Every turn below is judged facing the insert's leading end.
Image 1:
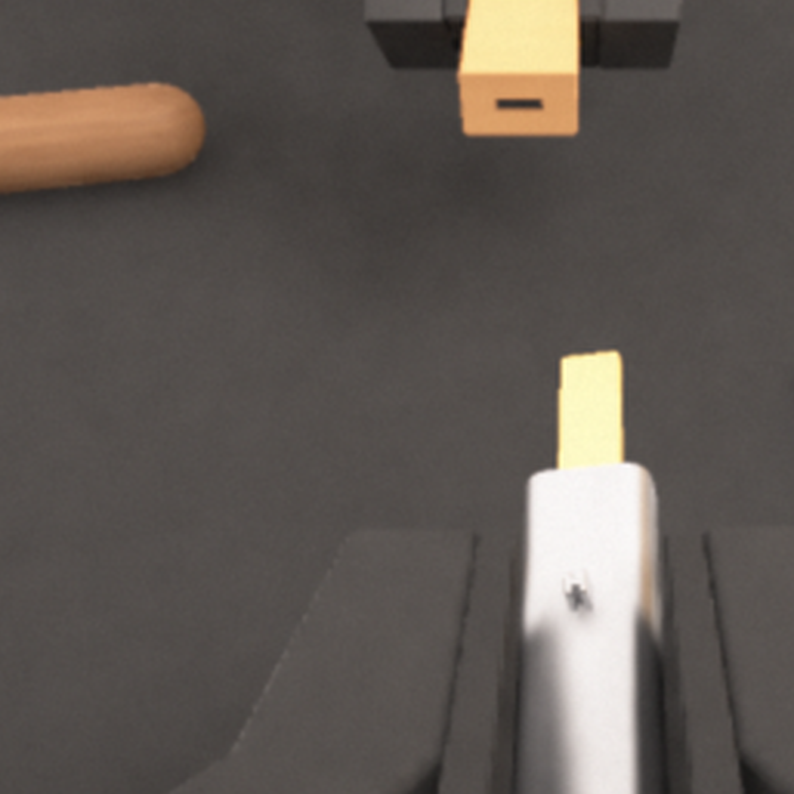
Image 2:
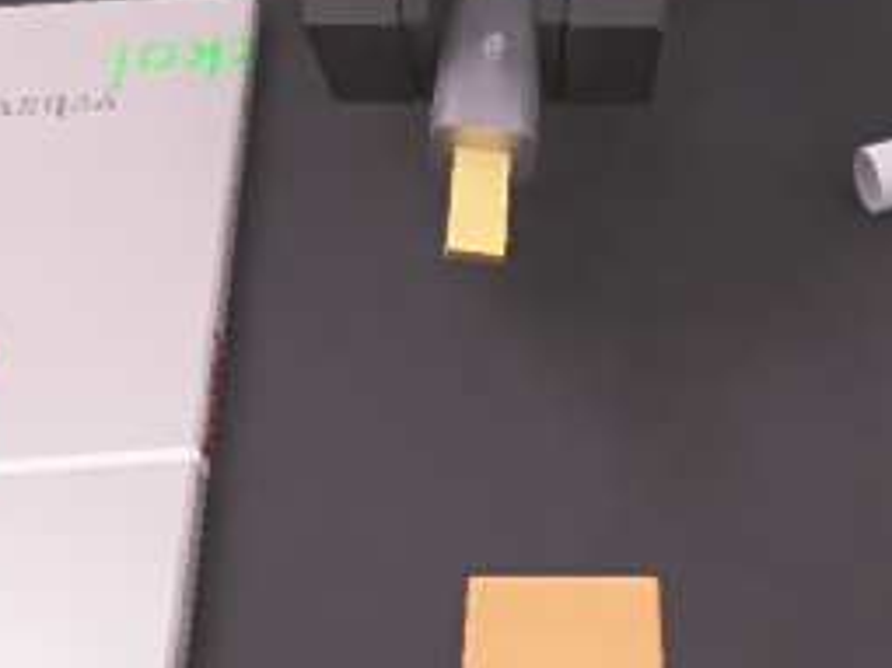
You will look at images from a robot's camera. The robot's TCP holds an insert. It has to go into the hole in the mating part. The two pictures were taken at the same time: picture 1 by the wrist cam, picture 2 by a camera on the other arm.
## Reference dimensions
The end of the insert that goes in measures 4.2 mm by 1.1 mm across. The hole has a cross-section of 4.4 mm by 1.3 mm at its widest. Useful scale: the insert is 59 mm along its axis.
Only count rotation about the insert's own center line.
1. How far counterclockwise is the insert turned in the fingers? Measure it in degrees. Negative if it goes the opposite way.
-10
